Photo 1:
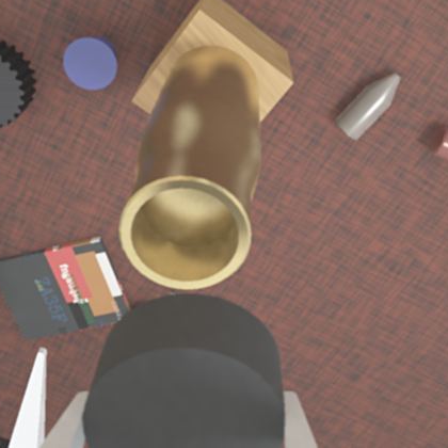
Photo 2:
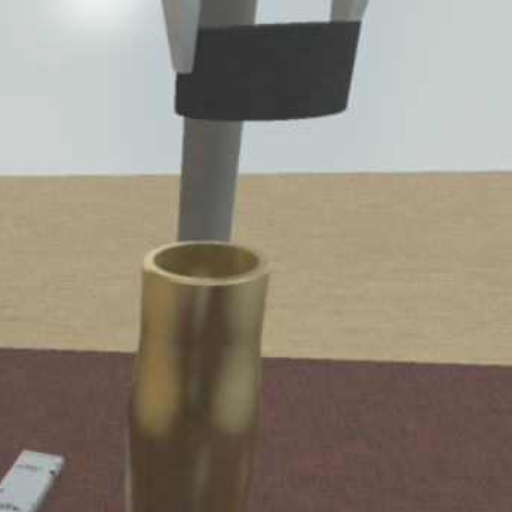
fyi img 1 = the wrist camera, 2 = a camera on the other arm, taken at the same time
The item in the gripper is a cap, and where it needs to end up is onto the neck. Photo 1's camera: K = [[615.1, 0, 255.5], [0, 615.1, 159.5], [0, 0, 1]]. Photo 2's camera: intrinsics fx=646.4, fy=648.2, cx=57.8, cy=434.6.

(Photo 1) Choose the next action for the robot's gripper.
Move the cap 6.7 mm left and 9.2 mm towards the camera. Then push it straight on.
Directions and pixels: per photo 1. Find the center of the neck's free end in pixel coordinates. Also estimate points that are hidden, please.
(184, 236)
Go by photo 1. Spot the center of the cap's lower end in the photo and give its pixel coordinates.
(191, 366)
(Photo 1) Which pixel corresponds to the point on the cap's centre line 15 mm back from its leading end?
(185, 417)
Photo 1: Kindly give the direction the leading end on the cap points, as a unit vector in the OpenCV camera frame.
[-0.01, -0.40, 0.92]
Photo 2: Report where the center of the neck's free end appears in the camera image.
(205, 259)
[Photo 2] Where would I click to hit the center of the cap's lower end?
(257, 109)
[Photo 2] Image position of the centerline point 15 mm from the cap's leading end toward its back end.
(265, 39)
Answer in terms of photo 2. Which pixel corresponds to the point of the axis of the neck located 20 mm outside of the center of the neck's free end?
(211, 188)
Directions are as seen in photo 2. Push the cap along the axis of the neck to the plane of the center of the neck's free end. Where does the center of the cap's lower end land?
(240, 267)
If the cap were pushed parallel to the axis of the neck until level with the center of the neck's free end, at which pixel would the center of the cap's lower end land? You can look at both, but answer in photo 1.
(203, 266)
